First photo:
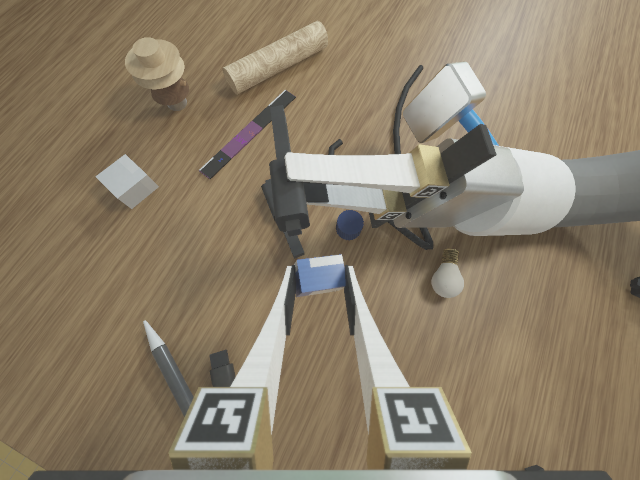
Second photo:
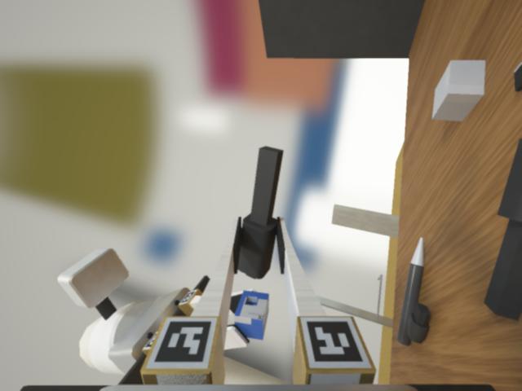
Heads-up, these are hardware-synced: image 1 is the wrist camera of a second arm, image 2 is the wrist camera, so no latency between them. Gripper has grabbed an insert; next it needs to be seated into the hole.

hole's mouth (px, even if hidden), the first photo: (311, 261)
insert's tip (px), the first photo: (294, 232)
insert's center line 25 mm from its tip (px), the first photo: (289, 192)
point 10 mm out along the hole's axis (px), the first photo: (308, 242)
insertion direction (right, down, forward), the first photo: [0.17, 0.95, -0.26]
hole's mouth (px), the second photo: (251, 300)
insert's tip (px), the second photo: (253, 274)
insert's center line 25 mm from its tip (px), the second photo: (257, 243)
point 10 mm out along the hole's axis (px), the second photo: (251, 288)
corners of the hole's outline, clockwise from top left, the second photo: (247, 295), (258, 297), (256, 306), (244, 304)
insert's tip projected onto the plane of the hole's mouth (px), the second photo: (253, 293)
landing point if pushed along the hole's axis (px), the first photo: (299, 262)
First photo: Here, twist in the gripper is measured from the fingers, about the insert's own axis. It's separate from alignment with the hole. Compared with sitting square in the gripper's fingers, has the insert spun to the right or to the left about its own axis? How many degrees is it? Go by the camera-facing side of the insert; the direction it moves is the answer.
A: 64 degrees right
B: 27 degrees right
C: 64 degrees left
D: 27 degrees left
D
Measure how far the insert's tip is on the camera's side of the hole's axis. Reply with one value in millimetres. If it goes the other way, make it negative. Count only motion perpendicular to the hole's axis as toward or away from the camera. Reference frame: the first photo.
2
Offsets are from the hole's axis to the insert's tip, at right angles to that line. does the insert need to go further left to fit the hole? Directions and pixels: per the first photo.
no
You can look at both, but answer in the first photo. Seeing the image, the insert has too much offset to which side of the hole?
The left
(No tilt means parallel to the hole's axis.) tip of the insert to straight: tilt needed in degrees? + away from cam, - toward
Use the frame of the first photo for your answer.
+8°
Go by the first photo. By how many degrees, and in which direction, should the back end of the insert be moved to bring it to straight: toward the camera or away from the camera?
8°, toward the camera
